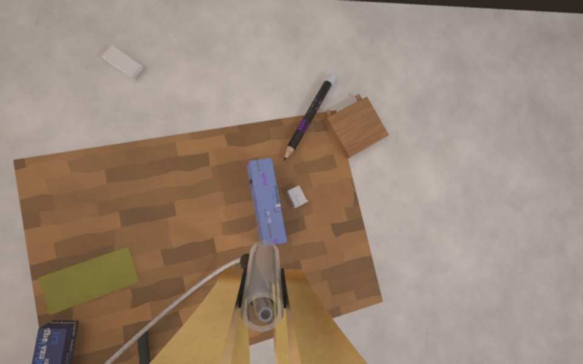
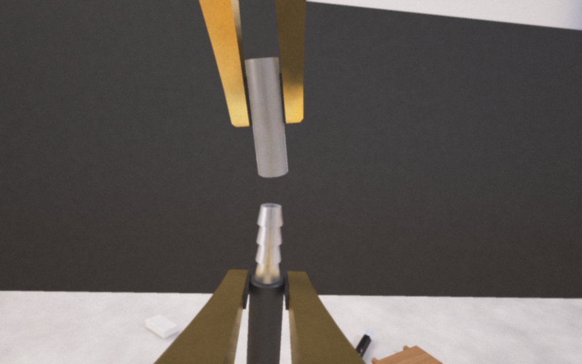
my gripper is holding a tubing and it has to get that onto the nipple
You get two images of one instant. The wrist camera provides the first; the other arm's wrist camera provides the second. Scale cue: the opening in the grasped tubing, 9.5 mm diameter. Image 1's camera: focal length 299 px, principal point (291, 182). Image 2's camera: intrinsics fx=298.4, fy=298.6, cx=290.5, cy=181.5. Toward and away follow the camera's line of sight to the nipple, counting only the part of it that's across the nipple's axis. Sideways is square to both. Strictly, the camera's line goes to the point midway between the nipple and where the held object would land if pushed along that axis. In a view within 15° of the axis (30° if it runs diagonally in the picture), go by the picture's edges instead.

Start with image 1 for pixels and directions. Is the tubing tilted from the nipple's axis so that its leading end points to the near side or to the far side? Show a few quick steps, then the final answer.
Leading end at (264, 253)
30 mm back along its center line: (263, 285)
If it were straight, that would be at (274, 268)
The difference has a component of 10.3 px to the far side
At about 2.79 px/mm, that's 10.3 / 2.79 = 3.7 mm
Its tail end leans asin(3.7 / 30) = 7° that way, so its leading end points to the near side
Answer: near side

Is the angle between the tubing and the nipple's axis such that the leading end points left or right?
right

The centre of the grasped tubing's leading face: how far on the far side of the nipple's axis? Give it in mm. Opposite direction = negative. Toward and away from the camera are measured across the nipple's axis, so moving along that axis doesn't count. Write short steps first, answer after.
Image 1: leading end at (264, 253), nipple at (265, 314)
Image 2: leading end at (273, 172), nipple at (271, 205)
Let g be the gap along the axis, d the offset away from image 1's camera, and s the offset to the right in image 1
s ≈ 11.0 mm
In image 1 it looks -23.8 mm out along the axis: 0.37 g + 0.93 d - 0.09 s = -23.8
In image 2 it looks 14.6 mm out along the axis: 0.97 g - 0.22 d + 0.08 s = 14.6
Solving: g = 7.9 mm, d = -27.7 mm
Answer: -27.7

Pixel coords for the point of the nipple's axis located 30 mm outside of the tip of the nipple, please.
(275, 344)

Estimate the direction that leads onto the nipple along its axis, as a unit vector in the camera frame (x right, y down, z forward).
[-0.21, 0.06, 0.98]

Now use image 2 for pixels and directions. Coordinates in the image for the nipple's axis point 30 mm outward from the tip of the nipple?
(275, 117)

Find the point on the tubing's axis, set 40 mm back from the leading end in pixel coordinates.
(263, 76)

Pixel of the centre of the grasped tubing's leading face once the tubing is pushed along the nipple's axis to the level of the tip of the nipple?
(272, 190)

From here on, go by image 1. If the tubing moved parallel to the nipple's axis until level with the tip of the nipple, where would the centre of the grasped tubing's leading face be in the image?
(262, 250)

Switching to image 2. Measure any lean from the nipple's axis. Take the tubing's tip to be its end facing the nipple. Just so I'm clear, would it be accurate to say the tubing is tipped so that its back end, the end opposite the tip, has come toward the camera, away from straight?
Yes

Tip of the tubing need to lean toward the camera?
Yes
